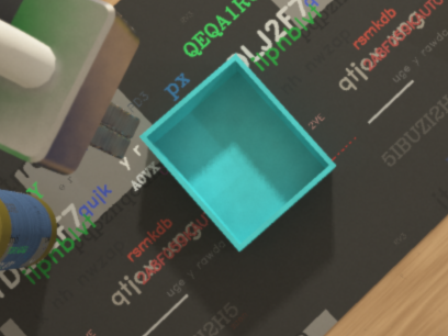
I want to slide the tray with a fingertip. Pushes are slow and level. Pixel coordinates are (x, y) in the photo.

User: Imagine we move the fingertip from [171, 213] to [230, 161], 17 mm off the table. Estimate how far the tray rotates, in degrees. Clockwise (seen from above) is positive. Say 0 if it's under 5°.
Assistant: 0
